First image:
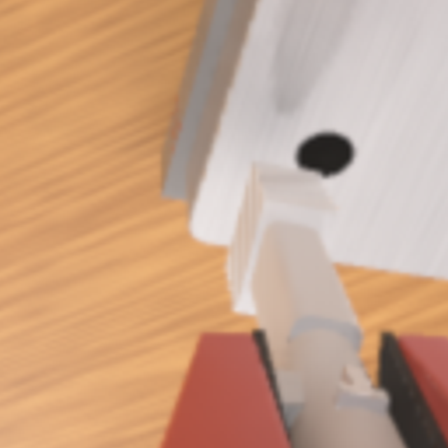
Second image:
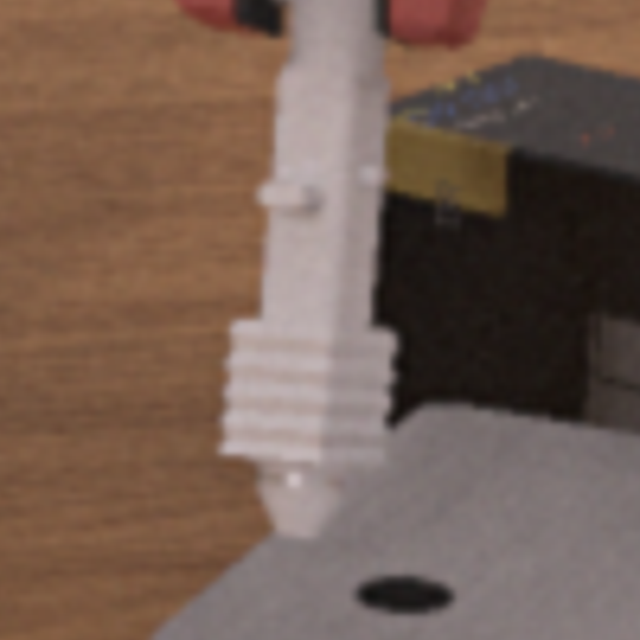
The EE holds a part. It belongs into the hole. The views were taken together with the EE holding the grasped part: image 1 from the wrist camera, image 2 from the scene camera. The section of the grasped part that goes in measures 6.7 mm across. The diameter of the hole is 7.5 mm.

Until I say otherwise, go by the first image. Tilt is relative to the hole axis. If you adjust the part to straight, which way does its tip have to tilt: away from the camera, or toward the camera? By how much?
Toward the camera, 18 degrees

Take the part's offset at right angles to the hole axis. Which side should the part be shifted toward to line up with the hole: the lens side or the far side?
the lens side

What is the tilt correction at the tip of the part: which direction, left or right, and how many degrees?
Right, 4°

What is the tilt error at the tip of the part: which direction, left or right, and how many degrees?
Left, 4°

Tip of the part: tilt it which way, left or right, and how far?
4° to the right

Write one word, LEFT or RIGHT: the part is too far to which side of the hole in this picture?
LEFT

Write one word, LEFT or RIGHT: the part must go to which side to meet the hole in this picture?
RIGHT

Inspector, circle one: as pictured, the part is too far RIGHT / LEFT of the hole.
Left
